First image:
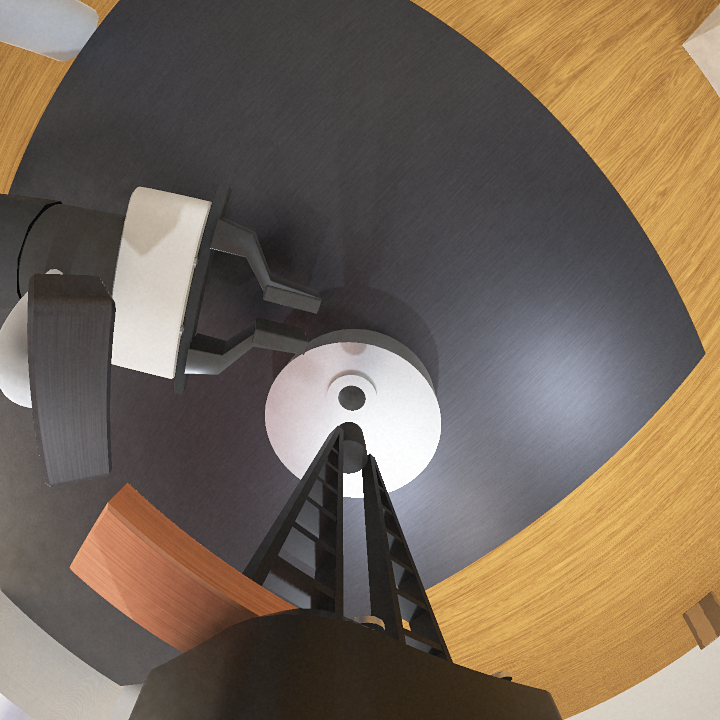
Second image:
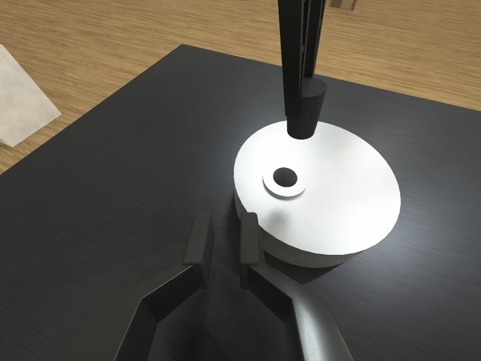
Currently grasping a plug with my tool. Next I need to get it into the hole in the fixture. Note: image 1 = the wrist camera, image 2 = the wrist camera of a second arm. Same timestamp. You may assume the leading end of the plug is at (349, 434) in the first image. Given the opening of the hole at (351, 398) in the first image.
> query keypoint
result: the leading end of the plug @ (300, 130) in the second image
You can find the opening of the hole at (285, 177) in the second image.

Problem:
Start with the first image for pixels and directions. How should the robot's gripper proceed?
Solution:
Swing the plug's back end 4° to the left and 6° further from the camera, pivoting on its leading end. Shift the plug 2.7 mm to the left and 2.1 mm nearer to the camera. Then slide it straight in.
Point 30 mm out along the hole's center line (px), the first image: (345, 424)
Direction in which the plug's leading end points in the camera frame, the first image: [-0.02, -0.23, 0.97]
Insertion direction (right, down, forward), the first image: [0.08, -0.32, 0.94]
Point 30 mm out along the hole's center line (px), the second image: (295, 142)
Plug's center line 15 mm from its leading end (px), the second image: (304, 103)
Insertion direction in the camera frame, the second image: [-0.02, 0.57, 0.82]
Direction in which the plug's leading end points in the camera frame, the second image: [0.10, 0.62, 0.78]
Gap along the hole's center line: 35.1 mm
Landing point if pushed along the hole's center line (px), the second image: (287, 173)
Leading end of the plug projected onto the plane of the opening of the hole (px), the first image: (355, 402)
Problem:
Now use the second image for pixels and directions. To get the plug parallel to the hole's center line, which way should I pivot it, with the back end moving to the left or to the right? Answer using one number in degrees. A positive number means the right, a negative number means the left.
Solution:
8
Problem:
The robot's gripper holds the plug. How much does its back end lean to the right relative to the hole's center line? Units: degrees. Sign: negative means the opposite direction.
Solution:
-8
